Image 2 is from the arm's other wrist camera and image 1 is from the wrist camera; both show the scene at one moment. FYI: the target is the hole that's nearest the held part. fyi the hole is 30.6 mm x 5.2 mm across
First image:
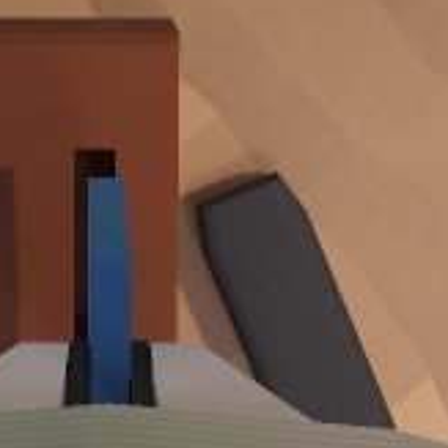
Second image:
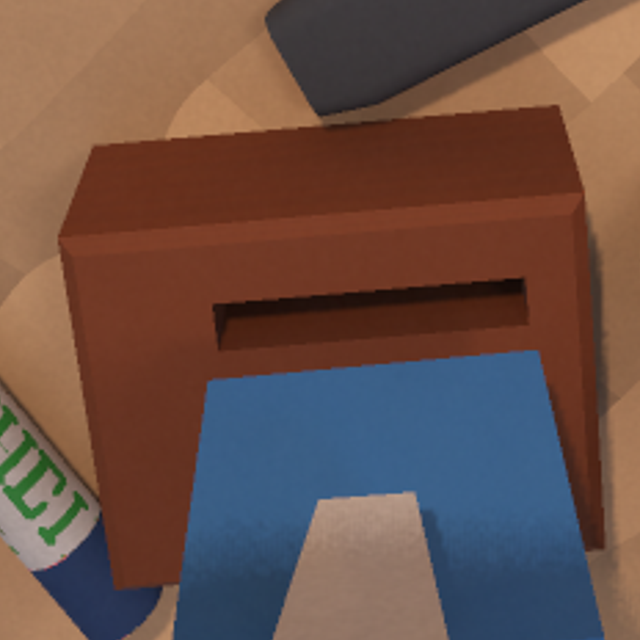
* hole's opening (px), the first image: [94, 269]
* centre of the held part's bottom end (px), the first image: [105, 301]
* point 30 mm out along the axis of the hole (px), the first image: [93, 330]
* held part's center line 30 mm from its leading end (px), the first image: [108, 378]
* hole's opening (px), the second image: [371, 314]
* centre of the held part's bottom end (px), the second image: [375, 383]
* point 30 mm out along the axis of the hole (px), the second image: [372, 491]
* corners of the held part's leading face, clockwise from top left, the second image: [208, 379], [537, 348], [540, 388], [213, 418]
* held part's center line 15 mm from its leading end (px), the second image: [379, 477]
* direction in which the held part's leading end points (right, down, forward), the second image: [-0.02, -0.30, 0.95]
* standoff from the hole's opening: 15.3 mm
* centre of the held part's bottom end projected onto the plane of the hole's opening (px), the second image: [373, 302]
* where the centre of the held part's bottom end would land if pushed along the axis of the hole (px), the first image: [104, 272]
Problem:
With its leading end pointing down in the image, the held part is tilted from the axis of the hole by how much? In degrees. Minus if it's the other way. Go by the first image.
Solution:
-1
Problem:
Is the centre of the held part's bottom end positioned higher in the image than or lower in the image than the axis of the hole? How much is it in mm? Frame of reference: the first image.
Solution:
lower, 0.4 mm
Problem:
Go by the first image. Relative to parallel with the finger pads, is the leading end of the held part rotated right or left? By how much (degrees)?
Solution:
left, 1°
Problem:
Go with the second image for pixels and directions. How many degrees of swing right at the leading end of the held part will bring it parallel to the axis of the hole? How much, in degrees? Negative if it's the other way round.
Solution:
+1
